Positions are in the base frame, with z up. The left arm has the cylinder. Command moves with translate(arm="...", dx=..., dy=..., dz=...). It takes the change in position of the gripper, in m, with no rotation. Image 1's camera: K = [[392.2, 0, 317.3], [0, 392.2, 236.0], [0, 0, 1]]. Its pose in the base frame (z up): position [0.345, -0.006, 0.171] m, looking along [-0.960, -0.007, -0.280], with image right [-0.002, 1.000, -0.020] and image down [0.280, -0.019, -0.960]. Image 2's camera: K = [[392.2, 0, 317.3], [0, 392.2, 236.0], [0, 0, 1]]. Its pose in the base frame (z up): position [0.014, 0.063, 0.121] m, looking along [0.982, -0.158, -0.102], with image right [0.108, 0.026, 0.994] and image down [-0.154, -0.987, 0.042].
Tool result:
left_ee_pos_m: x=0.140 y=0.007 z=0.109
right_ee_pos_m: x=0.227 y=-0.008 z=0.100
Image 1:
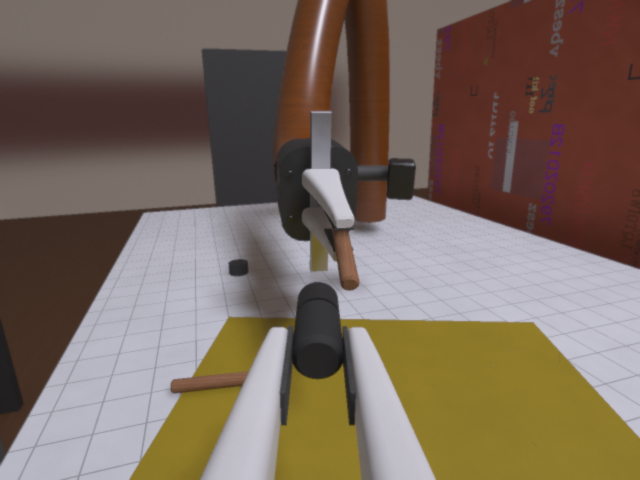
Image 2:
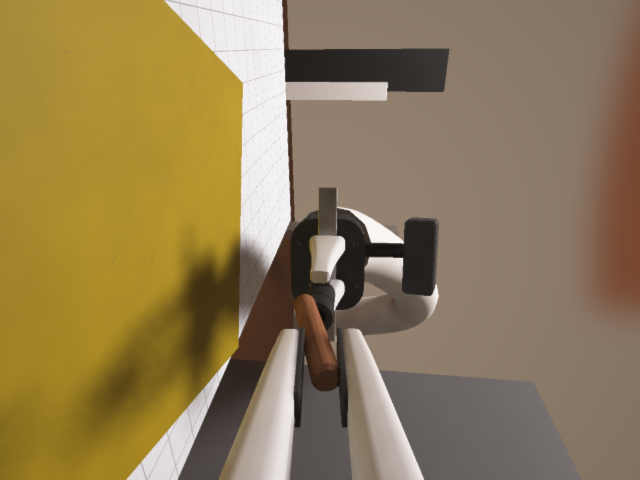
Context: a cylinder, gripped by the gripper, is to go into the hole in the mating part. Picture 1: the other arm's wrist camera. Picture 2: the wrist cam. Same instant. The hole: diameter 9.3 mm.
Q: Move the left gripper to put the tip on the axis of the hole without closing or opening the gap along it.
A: translate(arm="left", dx=0.000, dy=-0.015, dz=0.004)
